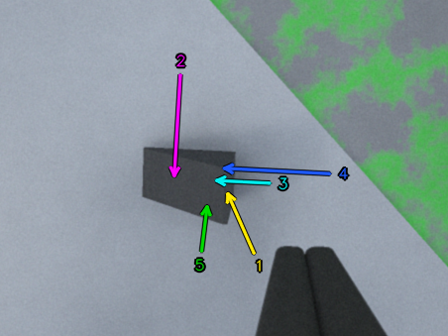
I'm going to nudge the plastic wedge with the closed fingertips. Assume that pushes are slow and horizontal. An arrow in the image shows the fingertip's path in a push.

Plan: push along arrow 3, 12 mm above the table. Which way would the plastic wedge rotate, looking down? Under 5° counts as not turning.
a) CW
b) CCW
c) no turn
c
